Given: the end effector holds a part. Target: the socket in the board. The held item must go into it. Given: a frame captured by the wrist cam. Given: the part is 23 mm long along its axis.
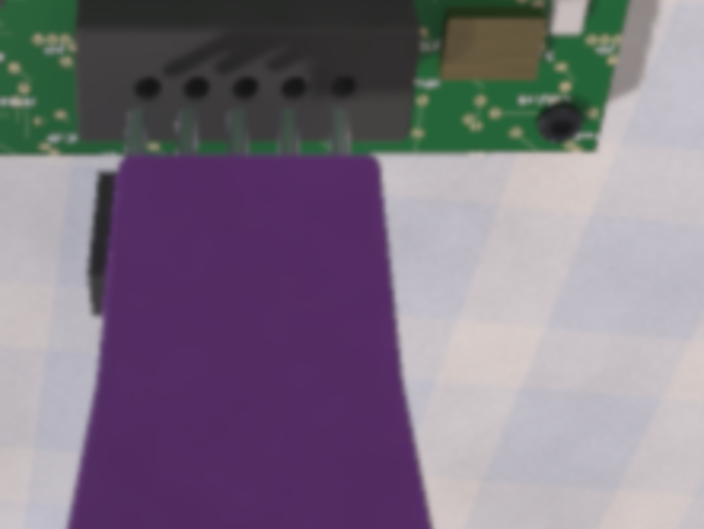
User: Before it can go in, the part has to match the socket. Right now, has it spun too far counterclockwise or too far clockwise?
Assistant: counterclockwise

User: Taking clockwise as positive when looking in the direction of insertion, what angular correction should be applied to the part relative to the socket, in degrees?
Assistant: 2°

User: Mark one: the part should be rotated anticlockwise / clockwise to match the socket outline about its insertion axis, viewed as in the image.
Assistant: clockwise

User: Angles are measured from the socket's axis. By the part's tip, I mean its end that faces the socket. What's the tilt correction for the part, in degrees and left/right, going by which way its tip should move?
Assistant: 3° left

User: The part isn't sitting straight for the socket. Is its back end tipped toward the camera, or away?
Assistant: Away

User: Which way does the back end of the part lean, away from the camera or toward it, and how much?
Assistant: Away from the camera, 5 degrees.

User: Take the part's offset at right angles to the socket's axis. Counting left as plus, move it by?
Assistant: -1.1 mm

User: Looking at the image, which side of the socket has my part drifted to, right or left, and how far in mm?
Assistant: Left, 1.1 mm

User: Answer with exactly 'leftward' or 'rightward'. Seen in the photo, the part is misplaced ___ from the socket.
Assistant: leftward
